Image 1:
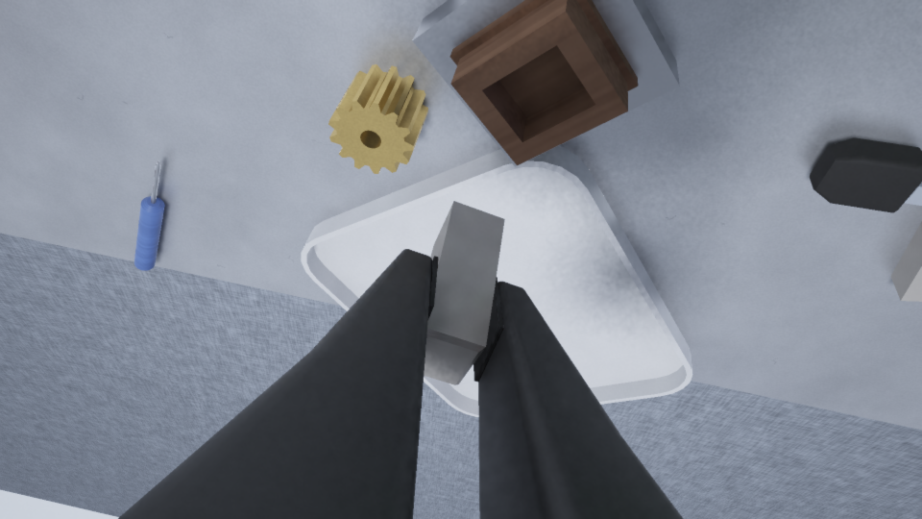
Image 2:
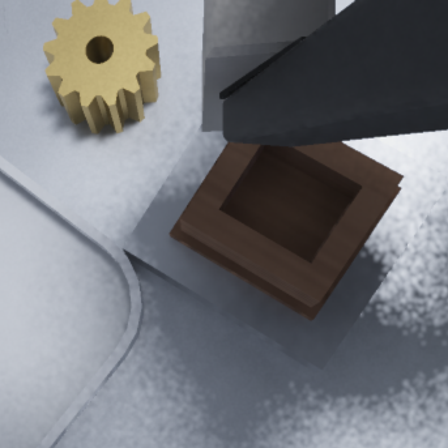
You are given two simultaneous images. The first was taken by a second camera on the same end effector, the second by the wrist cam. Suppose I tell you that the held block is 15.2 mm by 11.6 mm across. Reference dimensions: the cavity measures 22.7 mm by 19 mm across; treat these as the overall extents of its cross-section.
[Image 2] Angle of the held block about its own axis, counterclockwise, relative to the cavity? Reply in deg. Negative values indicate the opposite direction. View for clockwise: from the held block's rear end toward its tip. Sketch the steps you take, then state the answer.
Across its tip, its midline runs from (207, 98) to (292, 92)
Matched to the cavity, that would run from (213, 75) to (285, 115)
So it's rolled about 33° counterclockwise
So: 33
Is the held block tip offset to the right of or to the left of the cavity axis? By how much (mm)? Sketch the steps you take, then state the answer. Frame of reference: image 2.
Tip at (249, 95), cavity at (289, 198)
Gap along the axis ≈ 42.7 mm
Pushed straight in, it lands at (234, 165)
Its miss has a component of 54.3 px left
Scale that way ≈ 4.85 px/mm
Offset = 54.3 / 4.85 = 11.2 mm
So: left, 11.2 mm
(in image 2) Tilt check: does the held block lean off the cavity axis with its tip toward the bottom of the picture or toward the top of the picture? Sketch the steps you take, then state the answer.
Tip at (249, 95)
30 mm back along its center line: (266, 18)
If it were straight, that would be at (266, 11)
The difference has a component of 6.9 px toward the bottom of the picture
At about 7.8 px/mm, that's 6.9 / 7.8 = 0.9 mm
Its rear end leans asin(0.9 / 30) = 2° that way, so its tip points toward the top of the picture
So: up
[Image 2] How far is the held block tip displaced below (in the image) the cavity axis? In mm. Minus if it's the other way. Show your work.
Tip at (249, 95), cavity at (289, 198)
Gap along the axis ≈ 42.7 mm
Pushed straight in, it lands at (234, 165)
Its miss has a component of 35.3 px toward the top of the picture
Scale that way ≈ 4.61 px/mm
Offset = 35.3 / 4.61 = 7.7 mm
So: -7.7
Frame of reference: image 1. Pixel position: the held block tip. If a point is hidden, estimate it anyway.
(468, 229)
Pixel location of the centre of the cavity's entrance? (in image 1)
(538, 97)
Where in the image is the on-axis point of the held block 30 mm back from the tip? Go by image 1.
(445, 341)
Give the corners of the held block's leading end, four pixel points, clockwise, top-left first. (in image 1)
(457, 202), (499, 217), (478, 254), (439, 241)
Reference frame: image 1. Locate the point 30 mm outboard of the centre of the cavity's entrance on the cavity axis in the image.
(526, 170)
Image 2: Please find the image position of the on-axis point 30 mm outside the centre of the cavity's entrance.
(310, 159)
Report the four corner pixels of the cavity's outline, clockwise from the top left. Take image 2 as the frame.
(268, 133), (362, 186), (311, 263), (218, 209)
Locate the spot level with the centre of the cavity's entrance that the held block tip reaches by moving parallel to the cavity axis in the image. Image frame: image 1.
(495, 120)
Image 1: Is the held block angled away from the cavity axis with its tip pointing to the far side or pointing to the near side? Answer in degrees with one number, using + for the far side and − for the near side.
0
